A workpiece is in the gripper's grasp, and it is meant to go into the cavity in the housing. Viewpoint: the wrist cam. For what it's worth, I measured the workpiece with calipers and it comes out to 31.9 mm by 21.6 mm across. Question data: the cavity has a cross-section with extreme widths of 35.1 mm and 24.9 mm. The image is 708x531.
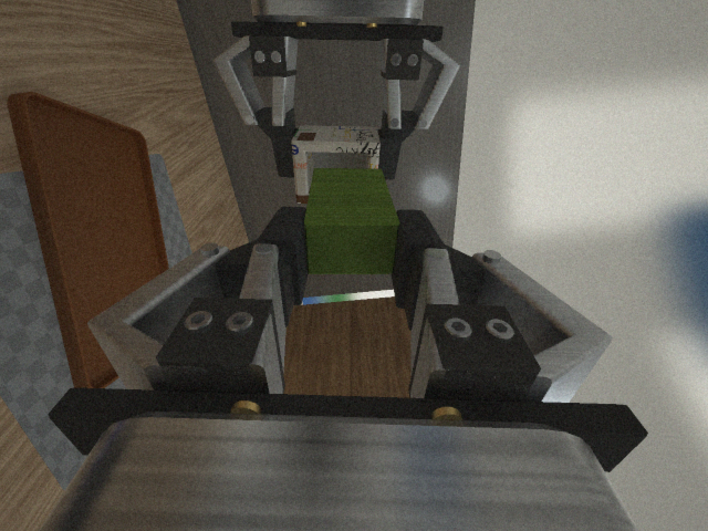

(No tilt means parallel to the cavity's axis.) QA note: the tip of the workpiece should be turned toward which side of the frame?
Right

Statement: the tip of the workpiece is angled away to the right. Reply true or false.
false

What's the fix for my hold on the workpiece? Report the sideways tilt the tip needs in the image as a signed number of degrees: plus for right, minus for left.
3°

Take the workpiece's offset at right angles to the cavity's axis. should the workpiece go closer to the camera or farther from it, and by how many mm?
farther from the camera, 4 mm

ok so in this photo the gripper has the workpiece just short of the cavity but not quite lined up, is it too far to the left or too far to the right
too far to the right

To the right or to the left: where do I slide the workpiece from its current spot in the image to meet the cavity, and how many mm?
To the left, 6 mm
